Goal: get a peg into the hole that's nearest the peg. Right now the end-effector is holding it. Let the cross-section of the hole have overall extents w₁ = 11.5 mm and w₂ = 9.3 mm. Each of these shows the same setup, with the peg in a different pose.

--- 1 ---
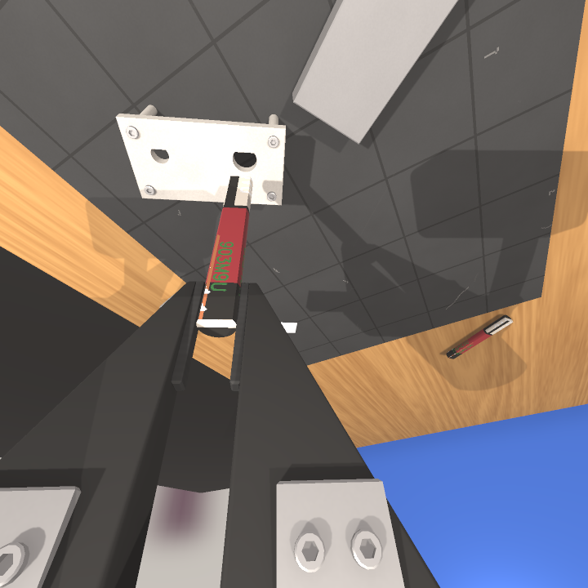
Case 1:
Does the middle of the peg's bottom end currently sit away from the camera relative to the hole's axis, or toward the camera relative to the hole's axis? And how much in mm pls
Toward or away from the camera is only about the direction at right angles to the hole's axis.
0 mm
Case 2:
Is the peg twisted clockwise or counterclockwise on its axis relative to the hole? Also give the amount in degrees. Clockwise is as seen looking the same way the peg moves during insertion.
0°
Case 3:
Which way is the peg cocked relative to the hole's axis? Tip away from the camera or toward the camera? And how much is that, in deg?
0°
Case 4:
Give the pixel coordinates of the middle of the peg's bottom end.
[240, 182]

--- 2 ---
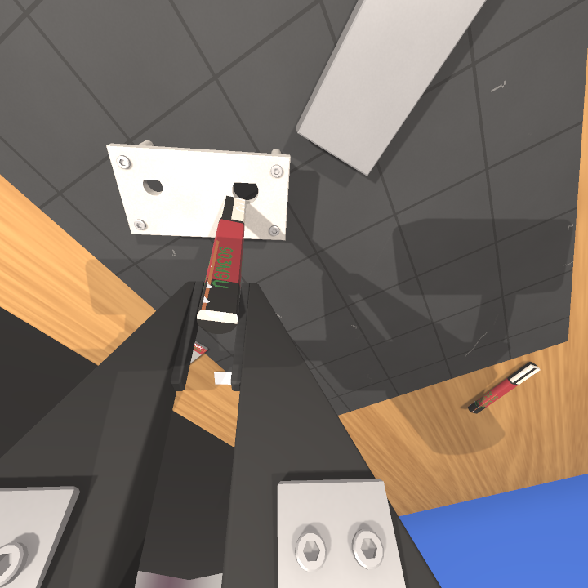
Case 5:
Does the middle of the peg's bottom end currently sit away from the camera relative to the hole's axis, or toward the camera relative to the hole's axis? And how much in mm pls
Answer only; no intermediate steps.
away, 7 mm
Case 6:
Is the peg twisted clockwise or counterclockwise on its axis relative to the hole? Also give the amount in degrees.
clockwise, 11°
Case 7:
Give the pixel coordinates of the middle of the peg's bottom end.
[234, 203]

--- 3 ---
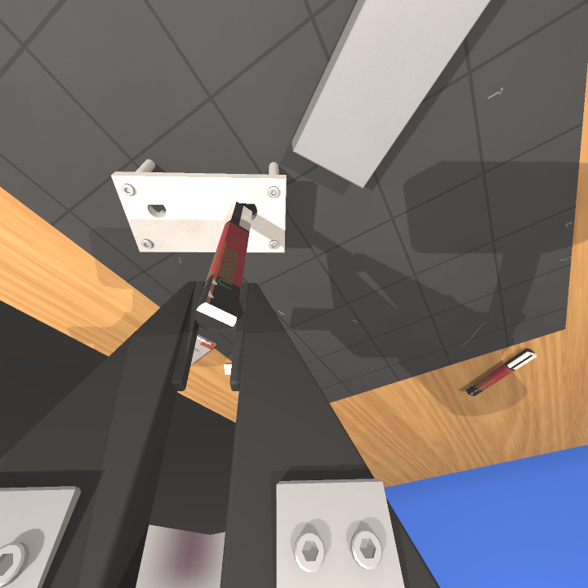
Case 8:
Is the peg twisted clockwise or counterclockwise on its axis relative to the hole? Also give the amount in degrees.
clockwise, 34°
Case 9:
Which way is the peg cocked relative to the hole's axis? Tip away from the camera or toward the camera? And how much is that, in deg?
away, 7°
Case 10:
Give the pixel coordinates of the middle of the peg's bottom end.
[241, 211]

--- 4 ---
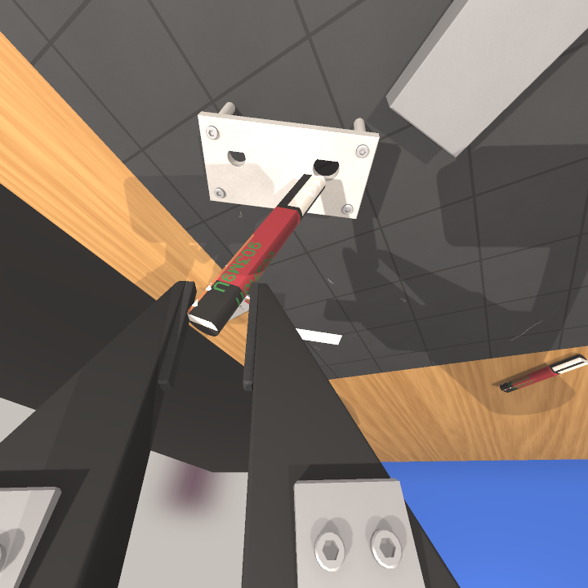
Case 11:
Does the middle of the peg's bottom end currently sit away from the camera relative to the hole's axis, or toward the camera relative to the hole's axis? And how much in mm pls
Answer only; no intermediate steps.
0 mm
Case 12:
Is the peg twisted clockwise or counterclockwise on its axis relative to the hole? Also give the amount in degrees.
counterclockwise, 10°
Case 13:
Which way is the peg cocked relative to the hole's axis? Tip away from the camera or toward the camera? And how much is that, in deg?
toward, 3°
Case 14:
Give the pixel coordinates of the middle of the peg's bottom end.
[313, 181]
